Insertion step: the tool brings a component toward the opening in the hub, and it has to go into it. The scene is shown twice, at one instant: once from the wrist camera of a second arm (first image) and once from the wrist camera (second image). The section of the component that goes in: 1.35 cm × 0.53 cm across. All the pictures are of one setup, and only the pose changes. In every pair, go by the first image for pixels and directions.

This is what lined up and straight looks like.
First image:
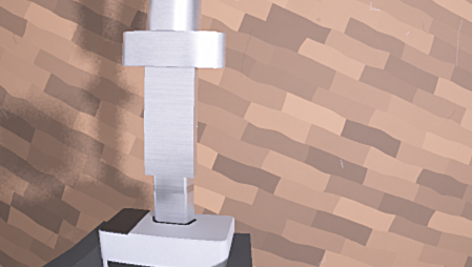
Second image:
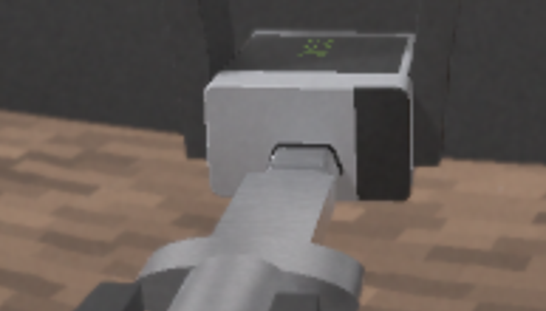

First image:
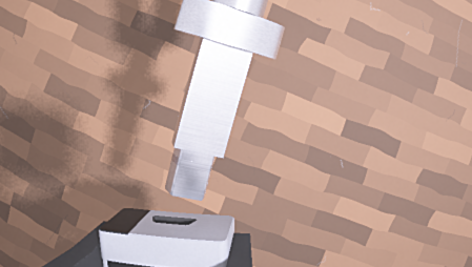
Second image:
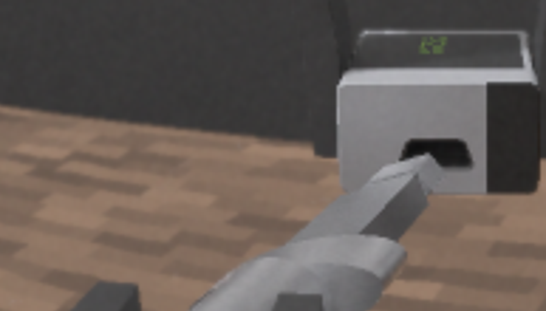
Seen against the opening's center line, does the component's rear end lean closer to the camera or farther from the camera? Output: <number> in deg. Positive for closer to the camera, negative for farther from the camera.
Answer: 4

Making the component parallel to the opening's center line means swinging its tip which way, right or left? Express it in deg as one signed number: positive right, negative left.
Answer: 14

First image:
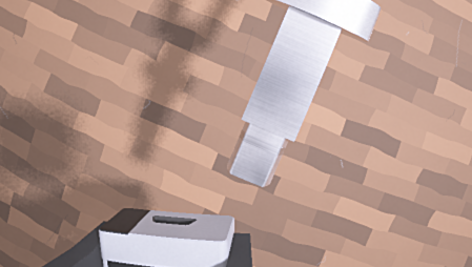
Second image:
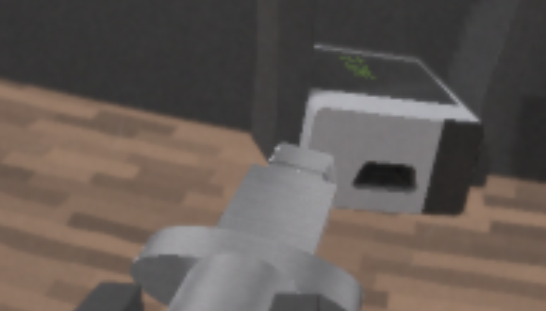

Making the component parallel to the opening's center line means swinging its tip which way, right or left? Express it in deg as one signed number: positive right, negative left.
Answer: 21

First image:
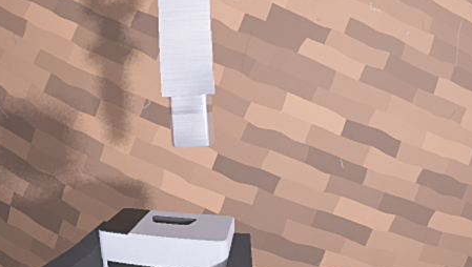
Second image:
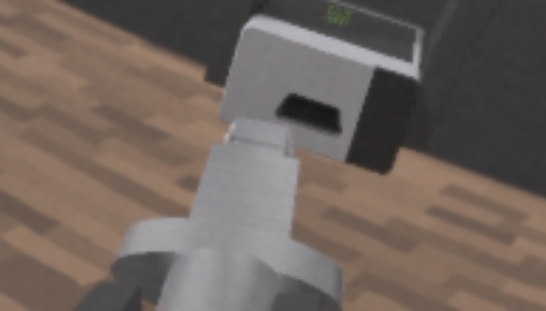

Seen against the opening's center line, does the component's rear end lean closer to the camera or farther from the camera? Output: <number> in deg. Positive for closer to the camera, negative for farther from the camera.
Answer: -3

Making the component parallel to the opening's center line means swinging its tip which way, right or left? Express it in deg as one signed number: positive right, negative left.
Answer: -5
